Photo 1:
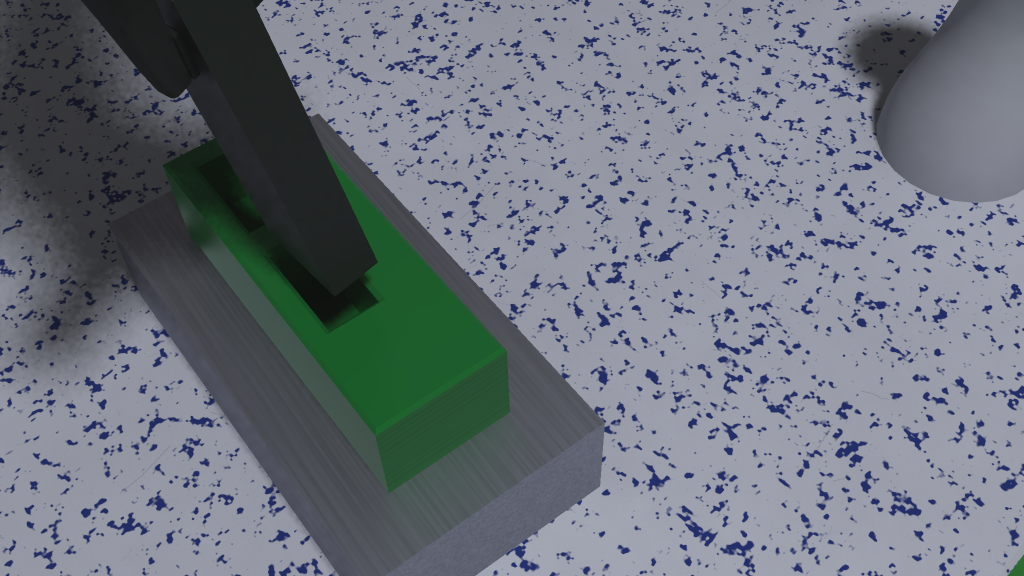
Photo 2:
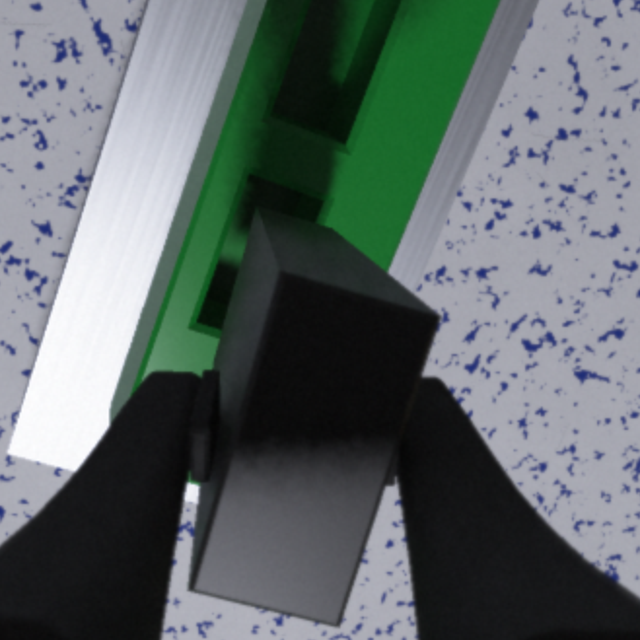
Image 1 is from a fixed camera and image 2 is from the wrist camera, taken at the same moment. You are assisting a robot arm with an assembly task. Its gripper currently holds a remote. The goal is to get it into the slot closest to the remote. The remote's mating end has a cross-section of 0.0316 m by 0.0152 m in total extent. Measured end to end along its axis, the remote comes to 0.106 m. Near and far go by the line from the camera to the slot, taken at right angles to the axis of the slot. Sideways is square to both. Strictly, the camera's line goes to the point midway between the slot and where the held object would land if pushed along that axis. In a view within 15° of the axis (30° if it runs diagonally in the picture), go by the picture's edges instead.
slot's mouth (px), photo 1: (322, 276)
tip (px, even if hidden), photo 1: (324, 250)
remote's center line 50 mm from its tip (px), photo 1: (260, 129)
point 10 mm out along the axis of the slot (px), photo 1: (317, 255)
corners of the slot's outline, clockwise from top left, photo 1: (268, 254), (317, 227), (378, 298), (328, 328)
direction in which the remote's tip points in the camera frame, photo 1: [0.19, 0.57, 0.80]
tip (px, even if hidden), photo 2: (271, 295)
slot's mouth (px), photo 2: (260, 264)
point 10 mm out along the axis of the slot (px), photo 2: (266, 276)
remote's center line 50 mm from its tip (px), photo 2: (283, 343)
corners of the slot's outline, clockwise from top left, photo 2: (250, 174), (325, 202), (269, 347), (196, 324)
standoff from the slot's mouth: 14 mm
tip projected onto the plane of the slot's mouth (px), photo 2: (262, 277)
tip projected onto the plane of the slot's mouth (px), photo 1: (331, 279)

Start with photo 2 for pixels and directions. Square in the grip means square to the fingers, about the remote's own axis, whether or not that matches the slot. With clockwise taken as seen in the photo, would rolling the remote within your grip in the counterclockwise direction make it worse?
No

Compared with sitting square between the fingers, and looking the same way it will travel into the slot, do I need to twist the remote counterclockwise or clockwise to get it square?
counterclockwise

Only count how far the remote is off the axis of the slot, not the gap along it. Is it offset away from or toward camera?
Away

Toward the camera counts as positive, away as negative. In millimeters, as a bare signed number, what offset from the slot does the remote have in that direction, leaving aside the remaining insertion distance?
-3

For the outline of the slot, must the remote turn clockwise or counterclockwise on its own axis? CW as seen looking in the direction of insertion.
clockwise

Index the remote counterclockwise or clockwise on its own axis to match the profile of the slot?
clockwise

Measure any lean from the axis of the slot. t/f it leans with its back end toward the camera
true

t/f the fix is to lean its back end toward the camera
false

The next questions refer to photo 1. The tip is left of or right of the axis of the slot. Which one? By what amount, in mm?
right, 2 mm

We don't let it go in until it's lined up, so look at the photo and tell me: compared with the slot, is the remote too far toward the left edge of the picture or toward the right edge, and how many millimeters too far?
Toward the right edge, 2 mm
